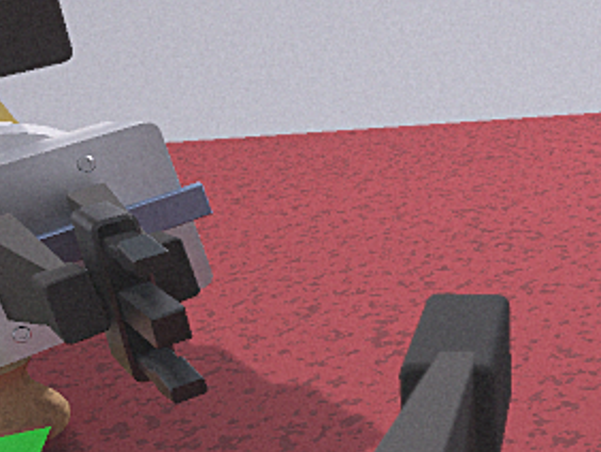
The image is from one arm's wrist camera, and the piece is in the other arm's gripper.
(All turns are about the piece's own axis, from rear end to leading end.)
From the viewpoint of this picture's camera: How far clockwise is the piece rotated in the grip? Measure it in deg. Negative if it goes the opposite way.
+4
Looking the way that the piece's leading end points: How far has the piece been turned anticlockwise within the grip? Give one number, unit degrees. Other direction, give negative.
+4
